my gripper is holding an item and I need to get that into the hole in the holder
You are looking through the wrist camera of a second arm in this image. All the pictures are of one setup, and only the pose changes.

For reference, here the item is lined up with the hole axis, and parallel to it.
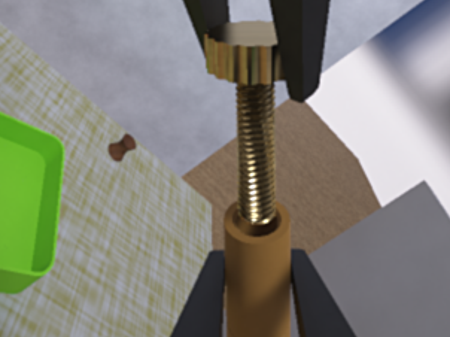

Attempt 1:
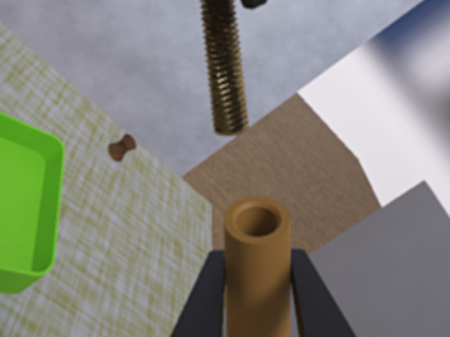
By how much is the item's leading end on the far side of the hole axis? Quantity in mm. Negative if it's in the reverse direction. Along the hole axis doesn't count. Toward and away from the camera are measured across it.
+7.3

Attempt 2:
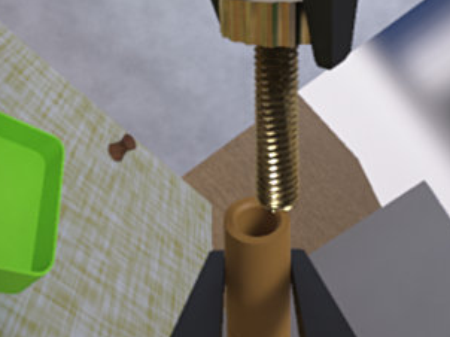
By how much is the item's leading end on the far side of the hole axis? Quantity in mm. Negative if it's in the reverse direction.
-10.1

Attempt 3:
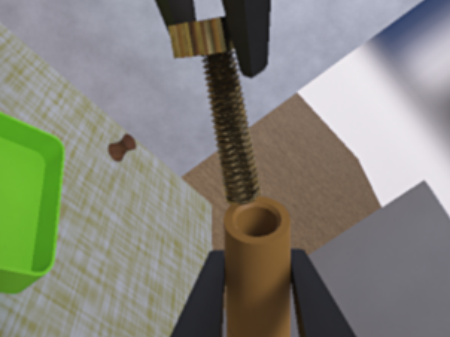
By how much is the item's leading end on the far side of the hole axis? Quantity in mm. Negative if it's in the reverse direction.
+2.9

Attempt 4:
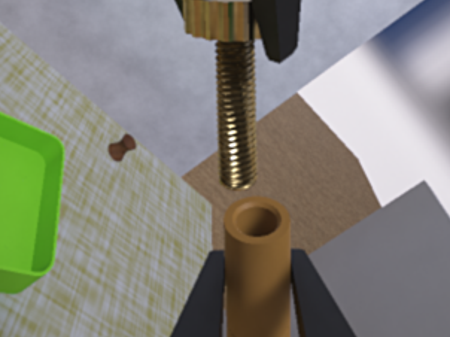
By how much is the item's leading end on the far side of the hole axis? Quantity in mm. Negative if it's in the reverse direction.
-0.8

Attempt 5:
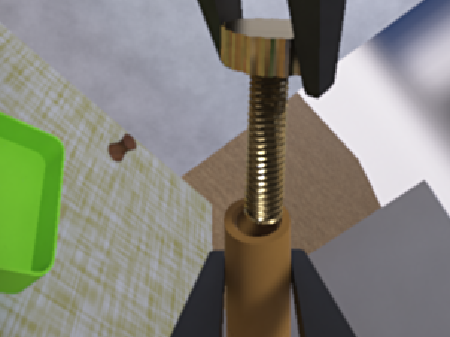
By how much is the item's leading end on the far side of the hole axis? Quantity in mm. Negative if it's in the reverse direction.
-1.5
